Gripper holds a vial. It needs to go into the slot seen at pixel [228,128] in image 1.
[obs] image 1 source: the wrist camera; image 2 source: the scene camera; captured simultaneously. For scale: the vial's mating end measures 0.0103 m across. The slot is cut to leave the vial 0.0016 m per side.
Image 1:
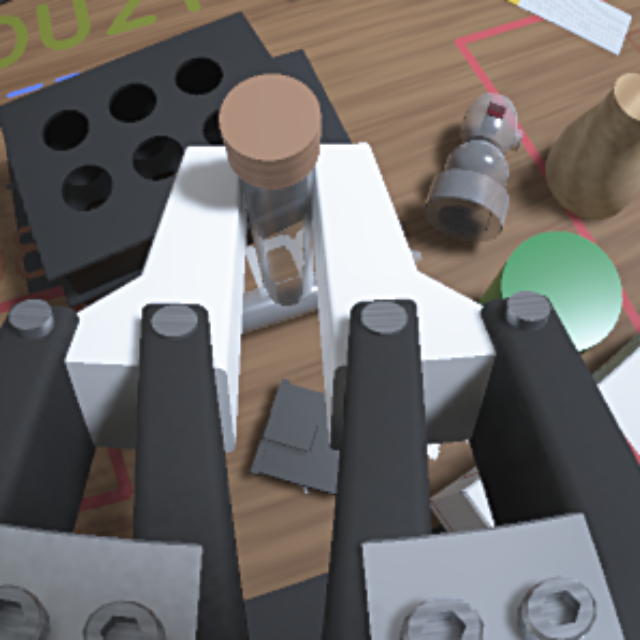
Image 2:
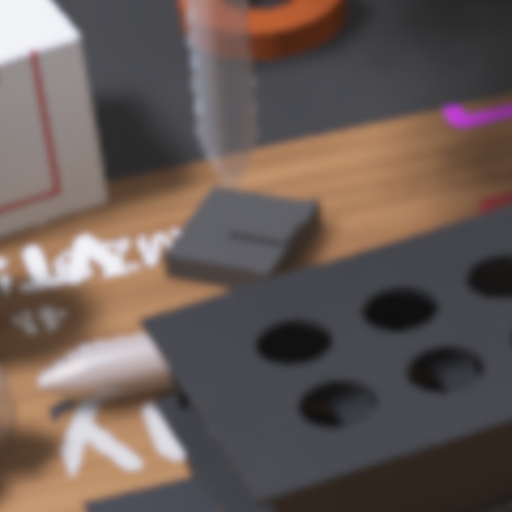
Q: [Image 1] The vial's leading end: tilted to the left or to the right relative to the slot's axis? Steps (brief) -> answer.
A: Leading end at [289, 295]
50 mm back along its center line: [278, 200]
If it were straight, that would be at [289, 182]
The difference has a component of 12.9 px to the left
At about 6.52 px/mm, that's 12.9 / 6.52 = 2.0 mm
Its top leans asin(2.0 / 50) = 2° that way, so its leading end points to the right
So: right
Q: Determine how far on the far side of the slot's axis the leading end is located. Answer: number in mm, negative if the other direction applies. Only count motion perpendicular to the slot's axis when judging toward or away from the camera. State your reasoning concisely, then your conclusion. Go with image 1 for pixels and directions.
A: Image 1: leading end at [289, 295], slot at [228, 128]
Image 2: leading end at [232, 183], slot at [294, 342]
Let g be the gap along the axis, d the offset away from image 1's camera, and s the offset to the right in image 1
s ≈ 11.0 mm
In image 1 it looks -38.2 mm out along the axis: 0.57 g + 0.82 d - 0.05 s = -38.2
In image 2 it looks 29.4 mm out along the axis: 0.81 g - 0.58 d + 0.05 s = 29.4
Solving: g = 1.8 mm, d = -47.2 mm
So: -47.2
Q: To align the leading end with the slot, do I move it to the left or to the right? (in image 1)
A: left
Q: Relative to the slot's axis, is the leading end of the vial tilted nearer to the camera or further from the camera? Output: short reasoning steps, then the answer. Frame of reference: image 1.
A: If it were straight, the vial would be seen about 20° from end-on
It's seen about 17° from end-on
Its top leans 20 - 17 = 3° nearer to the camera, so its leading end points further from the camera
So: further
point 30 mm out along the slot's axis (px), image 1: [218, 51]
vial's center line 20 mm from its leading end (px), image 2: [223, 85]
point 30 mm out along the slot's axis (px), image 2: [274, 195]
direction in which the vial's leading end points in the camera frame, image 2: [0.00, 0.77, 0.63]
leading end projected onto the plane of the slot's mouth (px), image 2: [233, 191]
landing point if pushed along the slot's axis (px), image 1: [289, 297]
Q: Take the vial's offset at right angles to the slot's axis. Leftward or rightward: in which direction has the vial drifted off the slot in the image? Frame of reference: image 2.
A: Leftward
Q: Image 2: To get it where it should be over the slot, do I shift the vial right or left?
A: right
